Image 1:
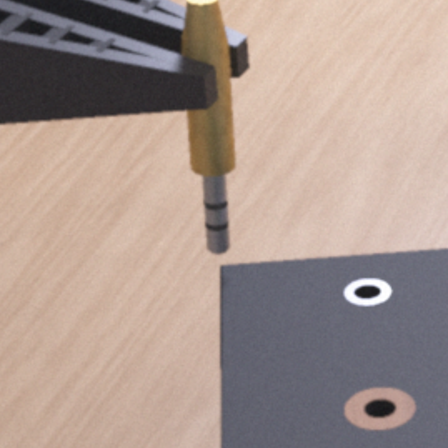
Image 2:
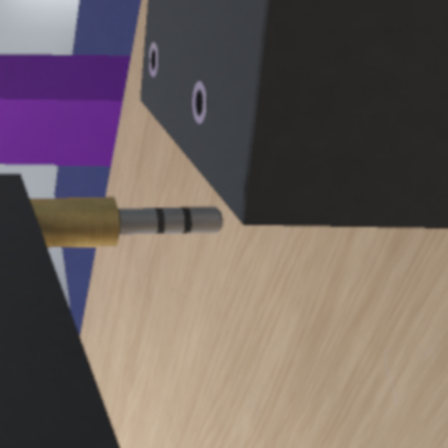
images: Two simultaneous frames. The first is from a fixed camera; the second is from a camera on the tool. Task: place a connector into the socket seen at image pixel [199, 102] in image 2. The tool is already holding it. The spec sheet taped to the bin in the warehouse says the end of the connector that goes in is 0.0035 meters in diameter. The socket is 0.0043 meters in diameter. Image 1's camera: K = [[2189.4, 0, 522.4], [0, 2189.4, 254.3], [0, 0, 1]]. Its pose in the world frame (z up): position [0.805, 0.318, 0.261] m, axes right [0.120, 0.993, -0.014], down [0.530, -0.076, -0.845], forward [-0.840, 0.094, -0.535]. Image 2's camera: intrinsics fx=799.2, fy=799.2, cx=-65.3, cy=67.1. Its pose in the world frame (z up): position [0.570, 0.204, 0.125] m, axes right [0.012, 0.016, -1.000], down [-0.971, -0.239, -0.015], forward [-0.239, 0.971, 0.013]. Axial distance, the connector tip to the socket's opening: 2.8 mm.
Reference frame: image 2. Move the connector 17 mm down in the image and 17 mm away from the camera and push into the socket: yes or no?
No. That move goes the wrong way. Swing the connector's tail end 2 degrees up in the image and 3 degrees towards the camera, pivoting on its tip. Shift the connector 17 mm up in the image and 17 mm away from the camera. Then slide it straight in.
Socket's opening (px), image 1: [367, 292]
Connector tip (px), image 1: [218, 250]
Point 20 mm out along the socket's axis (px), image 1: [360, 174]
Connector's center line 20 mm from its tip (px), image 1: [210, 129]
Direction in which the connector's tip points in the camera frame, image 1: [-0.01, 0.87, 0.49]
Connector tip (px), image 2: [220, 219]
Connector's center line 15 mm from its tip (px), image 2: [107, 221]
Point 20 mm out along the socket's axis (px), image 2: [72, 100]
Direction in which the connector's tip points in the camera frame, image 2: [1.00, -0.03, -0.06]
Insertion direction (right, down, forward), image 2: [1.00, 0.02, -0.01]
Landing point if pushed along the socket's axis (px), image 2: [241, 219]
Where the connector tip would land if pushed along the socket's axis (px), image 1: [220, 266]

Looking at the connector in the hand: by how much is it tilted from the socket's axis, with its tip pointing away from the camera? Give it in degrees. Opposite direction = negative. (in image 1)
-3

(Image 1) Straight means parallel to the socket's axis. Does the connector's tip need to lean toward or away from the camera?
It needs to lean away from the camera.

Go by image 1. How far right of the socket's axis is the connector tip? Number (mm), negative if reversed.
-21

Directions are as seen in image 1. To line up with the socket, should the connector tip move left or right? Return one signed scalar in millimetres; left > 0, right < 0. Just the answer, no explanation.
-21
